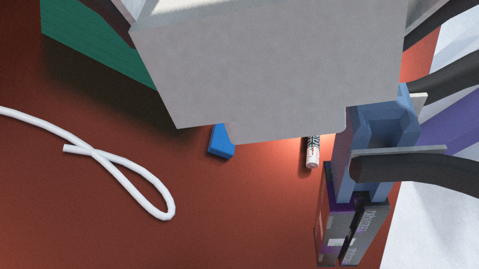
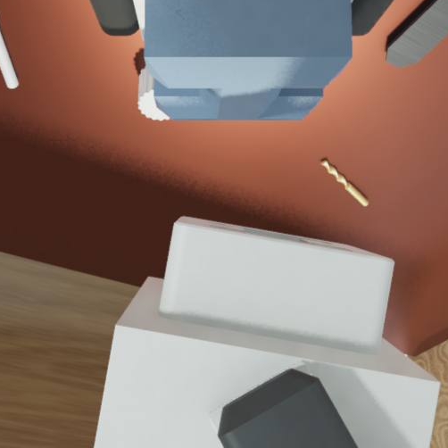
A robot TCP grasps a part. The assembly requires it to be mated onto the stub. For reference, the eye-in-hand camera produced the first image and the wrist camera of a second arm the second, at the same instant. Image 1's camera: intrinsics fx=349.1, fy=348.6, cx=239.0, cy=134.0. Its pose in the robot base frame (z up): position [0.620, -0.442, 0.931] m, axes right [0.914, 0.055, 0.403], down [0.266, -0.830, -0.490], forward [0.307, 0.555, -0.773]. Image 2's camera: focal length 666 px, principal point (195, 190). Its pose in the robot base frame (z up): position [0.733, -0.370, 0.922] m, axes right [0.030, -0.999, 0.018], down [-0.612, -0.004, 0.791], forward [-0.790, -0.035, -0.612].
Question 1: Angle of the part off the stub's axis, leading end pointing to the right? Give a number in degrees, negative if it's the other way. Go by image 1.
8

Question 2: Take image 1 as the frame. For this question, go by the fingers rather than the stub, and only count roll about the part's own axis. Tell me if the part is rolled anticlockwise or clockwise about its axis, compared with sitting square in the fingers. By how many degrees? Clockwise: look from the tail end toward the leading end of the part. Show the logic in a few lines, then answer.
Across its leading end, its midline runs from (233, 108) to (338, 93)
Square in the fingers, that would run from (233, 109) to (338, 92)
So it's rolled about 2° clockwise
Answer: Clockwise, 2°

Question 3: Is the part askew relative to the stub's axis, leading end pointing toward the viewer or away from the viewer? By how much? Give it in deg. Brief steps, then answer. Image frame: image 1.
Leading end at (284, 101)
20 mm back along its center line: (272, 33)
If it were straight, that would be at (282, 41)
The difference has a component of 9.2 px away from the viewer
At about 3.26 px/mm, that's 9.2 / 3.26 = 2.8 mm
Its tail end leans asin(2.8 / 20) = 8° that way, so its leading end points toward the viewer
Answer: Toward, 8°

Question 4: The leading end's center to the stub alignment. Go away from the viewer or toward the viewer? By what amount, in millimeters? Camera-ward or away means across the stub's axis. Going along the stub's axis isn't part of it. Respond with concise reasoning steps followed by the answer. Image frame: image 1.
Image 1: leading end at (284, 101), stub at (382, 103)
Image 2: leading end at (273, 234), stub at (241, 105)
Let g be the gap along the axis, d the offset away from image 1's camera, and s the offset to the right in image 1
s ≈ -25.6 mm
In image 1 it looks -5.7 mm out along the axis: 0.65 g + 0.75 d + 0.14 s = -5.7
In image 2 it looks 18.2 mm out along the axis: 0.97 g - 0.08 d - 0.23 s = 18.2
Solving: g = 11.6 mm, d = -12.9 mm
Answer: Away, 12.9 mm
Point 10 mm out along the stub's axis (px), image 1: (389, 79)
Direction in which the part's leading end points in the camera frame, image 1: [0.22, 0.68, 0.70]
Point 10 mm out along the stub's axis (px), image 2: (242, 203)
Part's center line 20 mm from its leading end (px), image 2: (249, 375)
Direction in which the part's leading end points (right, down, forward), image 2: [0.17, -0.99, 0.01]
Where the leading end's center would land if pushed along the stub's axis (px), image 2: (272, 153)
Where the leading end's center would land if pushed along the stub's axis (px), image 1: (285, 127)

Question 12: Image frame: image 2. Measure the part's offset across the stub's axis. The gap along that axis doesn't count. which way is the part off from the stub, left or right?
right

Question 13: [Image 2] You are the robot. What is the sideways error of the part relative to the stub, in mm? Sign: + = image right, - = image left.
+3.6 mm
